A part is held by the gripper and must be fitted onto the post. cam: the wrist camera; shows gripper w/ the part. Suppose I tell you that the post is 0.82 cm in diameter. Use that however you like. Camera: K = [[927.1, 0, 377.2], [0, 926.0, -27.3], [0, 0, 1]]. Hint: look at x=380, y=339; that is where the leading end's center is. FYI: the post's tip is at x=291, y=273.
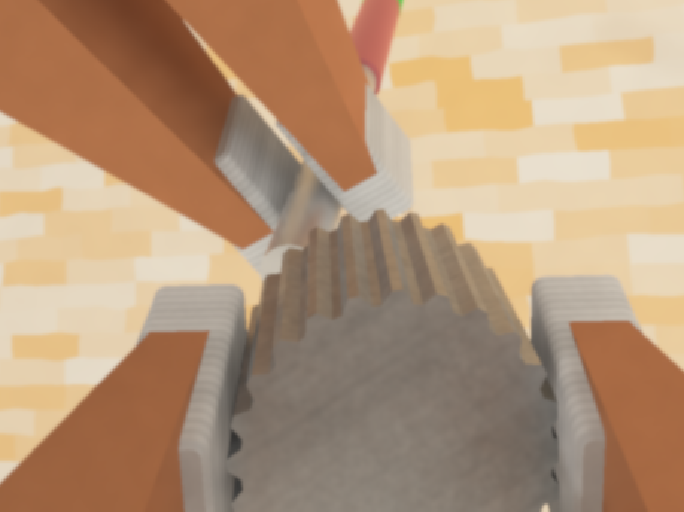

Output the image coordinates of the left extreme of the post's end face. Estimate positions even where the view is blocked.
x=260, y=265

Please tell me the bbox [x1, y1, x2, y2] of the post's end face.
[260, 245, 322, 301]

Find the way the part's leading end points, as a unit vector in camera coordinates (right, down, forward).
[-0.06, -0.04, 1.00]

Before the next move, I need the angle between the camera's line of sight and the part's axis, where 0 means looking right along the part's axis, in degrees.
24.4°

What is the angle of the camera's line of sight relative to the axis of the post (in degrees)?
33.3°

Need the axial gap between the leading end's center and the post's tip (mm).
14.0 mm

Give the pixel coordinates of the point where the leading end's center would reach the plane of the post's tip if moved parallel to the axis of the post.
x=390, y=272

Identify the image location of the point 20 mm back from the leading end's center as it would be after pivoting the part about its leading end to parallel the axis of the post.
x=361, y=472

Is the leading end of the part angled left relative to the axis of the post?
Yes

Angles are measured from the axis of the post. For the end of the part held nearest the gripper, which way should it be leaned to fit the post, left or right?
left

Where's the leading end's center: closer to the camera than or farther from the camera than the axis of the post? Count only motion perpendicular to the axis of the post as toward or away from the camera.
Closer

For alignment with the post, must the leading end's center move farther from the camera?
Yes

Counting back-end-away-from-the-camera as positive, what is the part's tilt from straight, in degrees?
-12.9 degrees

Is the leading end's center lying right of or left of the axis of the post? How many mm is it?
Right, 12.5 mm
